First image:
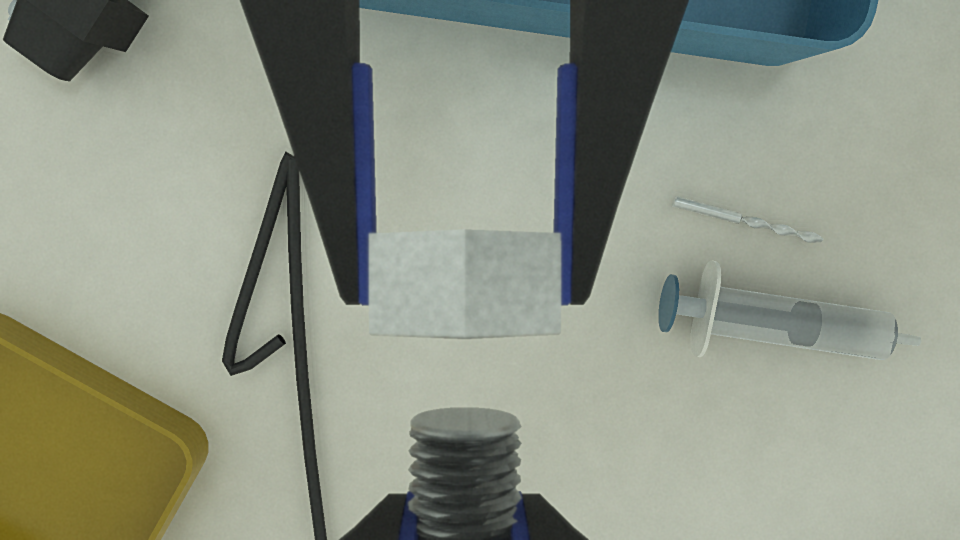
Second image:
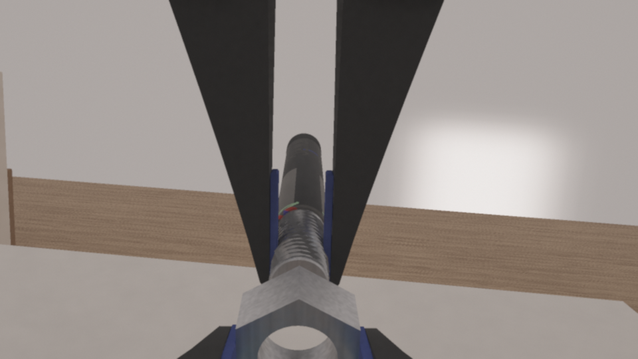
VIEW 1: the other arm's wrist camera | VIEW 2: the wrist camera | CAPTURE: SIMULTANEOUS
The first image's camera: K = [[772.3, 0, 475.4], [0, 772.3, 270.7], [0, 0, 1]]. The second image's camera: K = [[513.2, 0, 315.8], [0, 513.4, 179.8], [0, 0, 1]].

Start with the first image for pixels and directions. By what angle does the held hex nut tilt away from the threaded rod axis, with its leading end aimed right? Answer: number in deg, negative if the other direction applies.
0

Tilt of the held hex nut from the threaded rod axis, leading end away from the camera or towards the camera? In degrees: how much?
towards, 3°

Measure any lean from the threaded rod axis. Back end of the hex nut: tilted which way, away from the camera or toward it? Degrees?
Away from the camera, 3°

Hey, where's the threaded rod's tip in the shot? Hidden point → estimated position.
[465, 418]

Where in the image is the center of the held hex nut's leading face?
[465, 331]

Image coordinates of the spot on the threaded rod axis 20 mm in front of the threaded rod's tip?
[465, 275]

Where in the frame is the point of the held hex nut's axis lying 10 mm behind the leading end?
[465, 261]

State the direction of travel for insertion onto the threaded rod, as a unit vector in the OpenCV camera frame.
[-0.01, 1.00, 0.04]

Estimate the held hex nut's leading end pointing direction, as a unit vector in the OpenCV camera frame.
[0.00, 1.00, -0.02]

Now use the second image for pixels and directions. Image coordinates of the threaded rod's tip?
[299, 285]

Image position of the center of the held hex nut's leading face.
[298, 320]

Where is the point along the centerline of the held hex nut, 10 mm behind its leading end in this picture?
[297, 348]

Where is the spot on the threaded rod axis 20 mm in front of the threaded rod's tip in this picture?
[297, 331]

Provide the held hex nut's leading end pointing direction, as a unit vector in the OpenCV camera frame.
[-0.02, -0.35, 0.94]

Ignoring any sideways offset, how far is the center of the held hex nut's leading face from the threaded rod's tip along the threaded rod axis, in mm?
11.9 mm

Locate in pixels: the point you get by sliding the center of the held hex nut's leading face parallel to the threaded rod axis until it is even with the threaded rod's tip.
[299, 294]

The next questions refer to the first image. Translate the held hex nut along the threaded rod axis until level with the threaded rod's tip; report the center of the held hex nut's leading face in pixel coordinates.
[464, 414]
